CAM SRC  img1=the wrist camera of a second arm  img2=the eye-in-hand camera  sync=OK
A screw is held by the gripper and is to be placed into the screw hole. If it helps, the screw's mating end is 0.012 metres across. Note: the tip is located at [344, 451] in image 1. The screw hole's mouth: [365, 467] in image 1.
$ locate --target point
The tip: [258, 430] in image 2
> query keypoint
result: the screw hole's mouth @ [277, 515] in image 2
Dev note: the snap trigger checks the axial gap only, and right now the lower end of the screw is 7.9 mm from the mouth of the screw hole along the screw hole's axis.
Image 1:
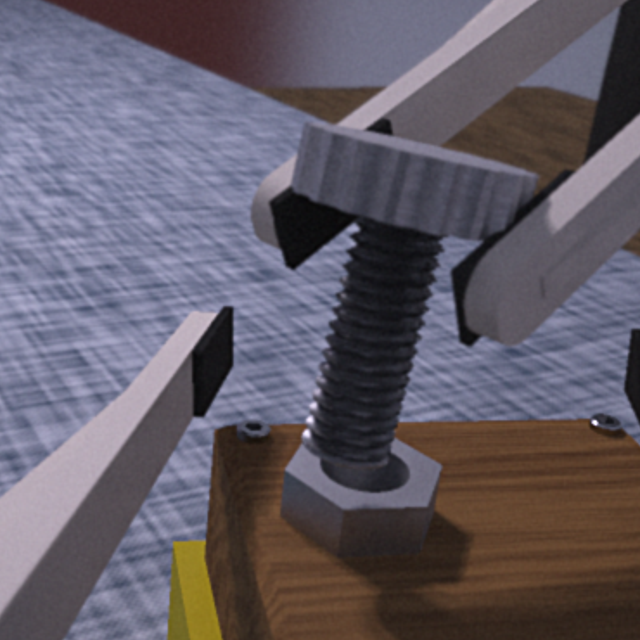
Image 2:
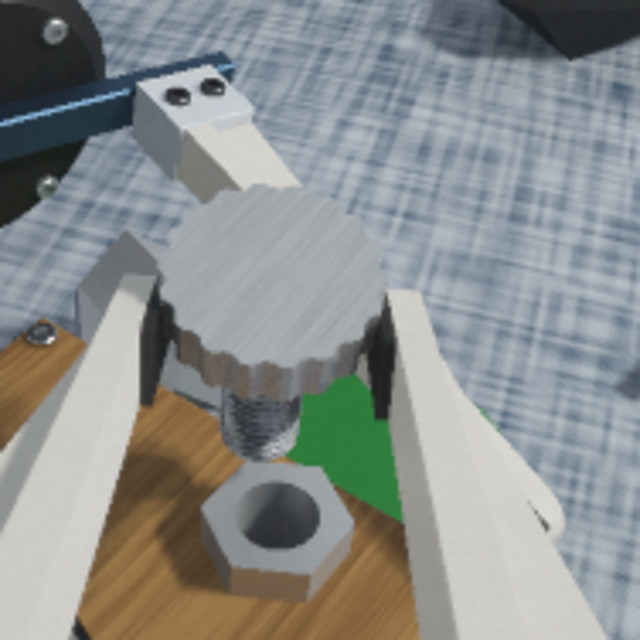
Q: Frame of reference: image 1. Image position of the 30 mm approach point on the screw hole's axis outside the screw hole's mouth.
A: [393, 270]
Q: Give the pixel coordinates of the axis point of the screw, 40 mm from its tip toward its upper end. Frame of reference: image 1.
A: [420, 148]
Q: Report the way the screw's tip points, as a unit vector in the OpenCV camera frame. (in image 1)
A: [-0.21, 0.95, 0.24]
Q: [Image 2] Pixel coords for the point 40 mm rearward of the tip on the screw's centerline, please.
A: [273, 270]
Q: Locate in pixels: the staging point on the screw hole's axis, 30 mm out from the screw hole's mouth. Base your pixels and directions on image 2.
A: [289, 380]
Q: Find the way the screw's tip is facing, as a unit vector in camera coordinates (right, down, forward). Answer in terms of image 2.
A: [0.07, 0.60, 0.80]
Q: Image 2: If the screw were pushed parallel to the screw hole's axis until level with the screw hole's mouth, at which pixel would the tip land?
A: [256, 463]
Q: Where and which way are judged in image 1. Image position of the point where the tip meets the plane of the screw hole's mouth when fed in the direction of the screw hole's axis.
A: [337, 502]
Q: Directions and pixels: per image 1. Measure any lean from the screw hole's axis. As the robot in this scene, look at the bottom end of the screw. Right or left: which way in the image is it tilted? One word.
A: left
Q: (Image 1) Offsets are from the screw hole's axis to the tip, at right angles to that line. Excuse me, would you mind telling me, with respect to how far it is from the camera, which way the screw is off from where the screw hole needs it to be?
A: Too near the camera
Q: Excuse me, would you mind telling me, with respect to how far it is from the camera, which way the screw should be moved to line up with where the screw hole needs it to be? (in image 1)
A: Farther from the camera
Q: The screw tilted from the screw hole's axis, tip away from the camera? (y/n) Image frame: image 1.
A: no
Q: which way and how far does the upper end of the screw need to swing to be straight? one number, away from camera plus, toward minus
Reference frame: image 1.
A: -9°
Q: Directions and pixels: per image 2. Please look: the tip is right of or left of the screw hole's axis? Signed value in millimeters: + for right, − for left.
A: -3.9
